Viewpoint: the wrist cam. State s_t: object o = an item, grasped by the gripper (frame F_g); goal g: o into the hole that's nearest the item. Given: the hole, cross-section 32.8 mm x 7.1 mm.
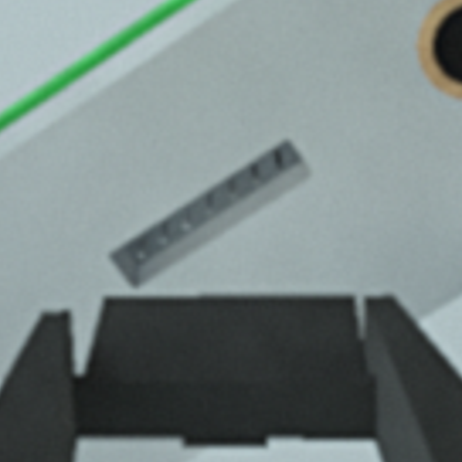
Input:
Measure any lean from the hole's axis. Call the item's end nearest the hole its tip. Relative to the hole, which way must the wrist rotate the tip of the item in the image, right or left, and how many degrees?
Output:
Left, 3 degrees
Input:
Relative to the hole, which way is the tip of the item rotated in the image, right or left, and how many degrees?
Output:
Right, 3 degrees
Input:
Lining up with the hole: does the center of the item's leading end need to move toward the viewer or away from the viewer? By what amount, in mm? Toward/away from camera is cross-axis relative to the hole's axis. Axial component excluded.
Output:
3.3 mm toward
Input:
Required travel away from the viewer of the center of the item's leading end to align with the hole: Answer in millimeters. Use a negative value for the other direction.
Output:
-3.3
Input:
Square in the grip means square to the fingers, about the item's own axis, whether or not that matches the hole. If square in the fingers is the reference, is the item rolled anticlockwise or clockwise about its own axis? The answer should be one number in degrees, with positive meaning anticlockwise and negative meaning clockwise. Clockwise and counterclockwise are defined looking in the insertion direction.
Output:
0
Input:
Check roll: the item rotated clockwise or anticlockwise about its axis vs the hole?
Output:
Clockwise
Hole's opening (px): [209, 215]
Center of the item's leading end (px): [229, 317]
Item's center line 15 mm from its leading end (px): [225, 380]
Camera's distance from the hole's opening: 18.3 cm
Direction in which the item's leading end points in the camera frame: [0.08, -0.24, 0.97]
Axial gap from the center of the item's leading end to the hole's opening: 26.2 mm
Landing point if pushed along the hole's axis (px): [225, 235]
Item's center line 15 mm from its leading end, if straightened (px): [231, 377]
